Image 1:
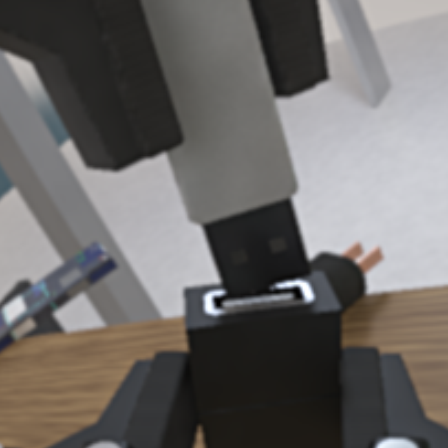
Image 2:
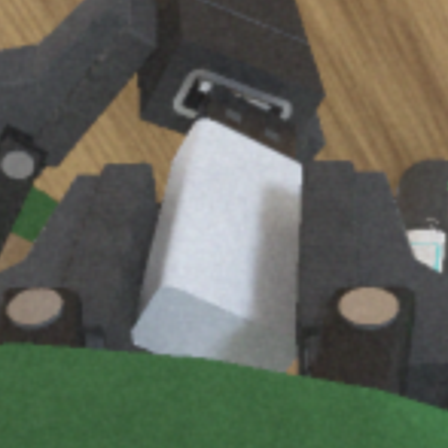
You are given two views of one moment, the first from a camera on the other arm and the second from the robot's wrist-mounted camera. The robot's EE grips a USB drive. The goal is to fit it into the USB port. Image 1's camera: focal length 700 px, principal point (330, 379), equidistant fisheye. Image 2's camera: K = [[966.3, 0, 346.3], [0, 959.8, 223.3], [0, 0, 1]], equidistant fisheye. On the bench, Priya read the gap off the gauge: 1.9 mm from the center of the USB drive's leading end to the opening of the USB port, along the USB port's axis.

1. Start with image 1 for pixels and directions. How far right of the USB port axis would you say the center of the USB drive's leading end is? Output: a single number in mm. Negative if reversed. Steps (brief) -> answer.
Tip at (268, 282), USB port at (258, 297)
Gap along the axis ≈ 1.9 mm
Pushed straight in, it lands at (269, 294)
Its miss has a component of 11.4 px right
Scale that way ≈ 7.33 px/mm
Offset = 11.4 / 7.33 = 1.6 mm
So: 1.6

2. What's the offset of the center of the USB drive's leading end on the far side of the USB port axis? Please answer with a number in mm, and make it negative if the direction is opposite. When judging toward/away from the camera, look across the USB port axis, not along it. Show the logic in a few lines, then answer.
Image 1: tip at (268, 282), USB port at (258, 297)
Image 2: tip at (247, 116), USB port at (232, 106)
Let g be the gap along the axis, d the offset away from image 1's camera, and s the offset to the right in image 1
s ≈ 1.6 mm
In image 1 it looks 2.0 mm out along the axis: 0.9 g + 0.43 d = 2.0
In image 2 it looks 1.6 mm out along the axis: 0.56 g - 0.63 d + 0.54 s = 1.6
Solving: g = 2.0 mm, d = 0.6 mm
So: 0.6

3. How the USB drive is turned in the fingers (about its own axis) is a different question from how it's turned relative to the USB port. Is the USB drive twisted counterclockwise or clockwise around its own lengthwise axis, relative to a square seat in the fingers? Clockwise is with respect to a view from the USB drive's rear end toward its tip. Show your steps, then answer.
Across its tip, its midline runs from (226, 295) to (310, 269)
Square in the fingers, that would run from (233, 303) to (301, 262)
So it's rolled about 31° clockwise
So: Clockwise

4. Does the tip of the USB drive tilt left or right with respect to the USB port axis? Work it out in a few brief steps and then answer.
Tip at (268, 282)
30 mm back along its center line: (203, 68)
If it were straight, that would be at (253, 59)
The difference has a component of 50.4 px left
At about 8.33 px/mm, that's 50.4 / 8.33 = 6.1 mm
Its rear end leans asin(6.1 / 30) = 12° that way, so its tip points right
So: Right

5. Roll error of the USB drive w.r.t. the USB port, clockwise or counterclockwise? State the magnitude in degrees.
Clockwise, 1°
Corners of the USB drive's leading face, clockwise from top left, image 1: (225, 288), (308, 262), (313, 275), (227, 302)
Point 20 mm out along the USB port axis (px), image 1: (246, 154)
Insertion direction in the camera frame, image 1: [0.03, 0.84, 0.54]
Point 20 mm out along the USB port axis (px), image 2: (250, 206)
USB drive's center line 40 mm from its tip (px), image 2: (217, 326)
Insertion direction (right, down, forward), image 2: [-0.19, -0.65, 0.74]
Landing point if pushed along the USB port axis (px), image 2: (245, 108)

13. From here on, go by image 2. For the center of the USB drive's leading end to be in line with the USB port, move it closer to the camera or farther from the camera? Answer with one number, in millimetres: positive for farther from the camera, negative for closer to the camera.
-0.6
